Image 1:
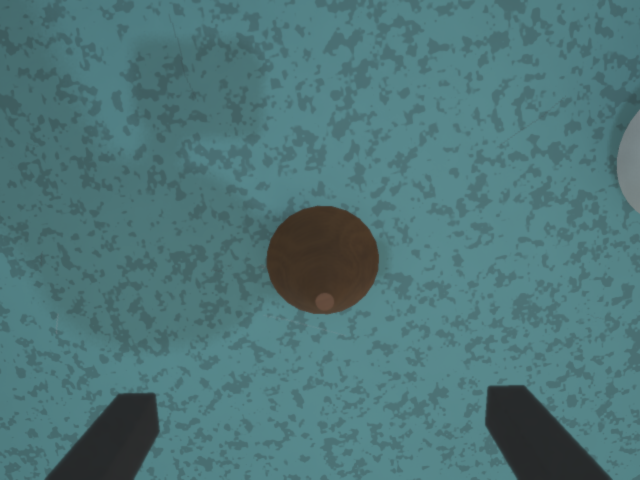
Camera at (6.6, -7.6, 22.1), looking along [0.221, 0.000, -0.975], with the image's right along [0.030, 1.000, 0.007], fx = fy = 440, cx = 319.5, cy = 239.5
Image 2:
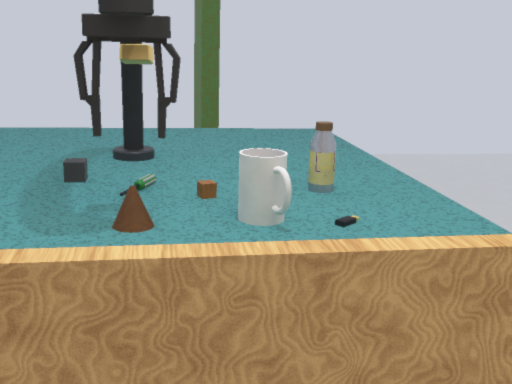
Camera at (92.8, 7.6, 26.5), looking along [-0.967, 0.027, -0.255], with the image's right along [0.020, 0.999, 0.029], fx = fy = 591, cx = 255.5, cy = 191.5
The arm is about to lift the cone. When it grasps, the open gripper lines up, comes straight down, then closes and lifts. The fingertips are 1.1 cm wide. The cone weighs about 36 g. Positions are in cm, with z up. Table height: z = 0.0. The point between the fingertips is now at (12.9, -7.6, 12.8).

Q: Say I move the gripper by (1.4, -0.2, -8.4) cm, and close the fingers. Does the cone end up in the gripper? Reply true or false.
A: false

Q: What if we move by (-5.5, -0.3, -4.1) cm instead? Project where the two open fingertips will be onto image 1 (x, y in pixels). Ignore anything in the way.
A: (175, 169) and (435, 164)

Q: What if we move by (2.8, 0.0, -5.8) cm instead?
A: (220, 386) and (424, 382)

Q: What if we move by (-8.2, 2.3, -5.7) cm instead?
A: (261, 78) and (503, 74)

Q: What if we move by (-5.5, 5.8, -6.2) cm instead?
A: (368, 160) and (592, 156)
